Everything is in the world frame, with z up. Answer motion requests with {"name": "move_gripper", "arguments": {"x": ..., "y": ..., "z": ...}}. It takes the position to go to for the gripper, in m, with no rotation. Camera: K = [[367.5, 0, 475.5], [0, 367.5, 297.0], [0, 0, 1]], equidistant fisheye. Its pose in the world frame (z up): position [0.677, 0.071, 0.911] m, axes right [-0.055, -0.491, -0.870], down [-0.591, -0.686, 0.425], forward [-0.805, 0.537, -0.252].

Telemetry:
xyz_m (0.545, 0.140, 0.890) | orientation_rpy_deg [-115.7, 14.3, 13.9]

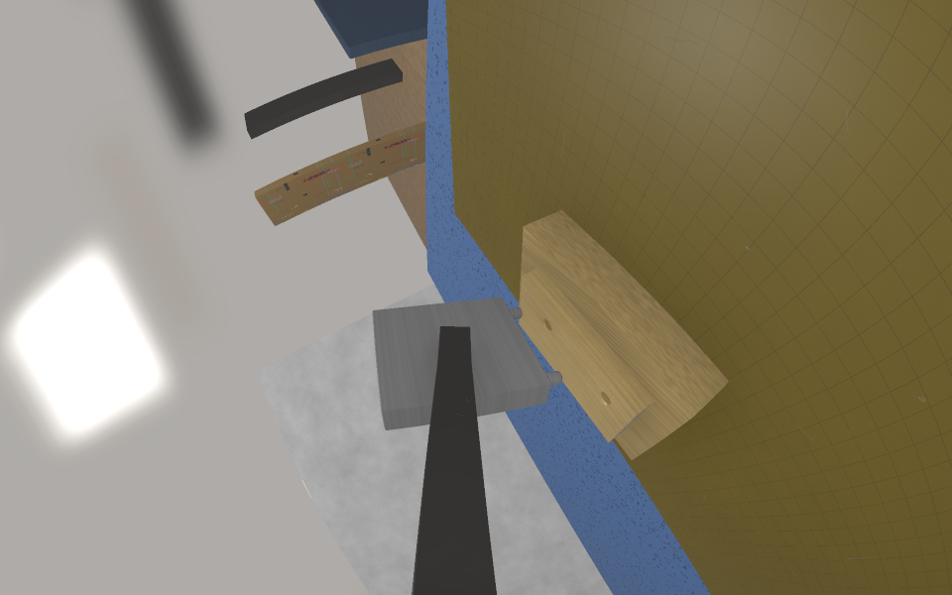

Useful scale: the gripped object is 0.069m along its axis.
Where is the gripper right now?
(0.545, 0.140, 0.890)
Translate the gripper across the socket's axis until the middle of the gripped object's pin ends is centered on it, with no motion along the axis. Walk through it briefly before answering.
Now at (0.545, 0.140, 0.890)
Move by (-0.007, -0.014, 0.000)
x: 0.545 - 0.007 = 0.538
y: 0.140 - 0.014 = 0.126
z: 0.890 + 0.000 = 0.890
So: {"name": "move_gripper", "arguments": {"x": 0.538, "y": 0.126, "z": 0.890}}
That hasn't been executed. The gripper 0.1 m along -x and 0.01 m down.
{"name": "move_gripper", "arguments": {"x": 0.445, "y": 0.140, "z": 0.880}}
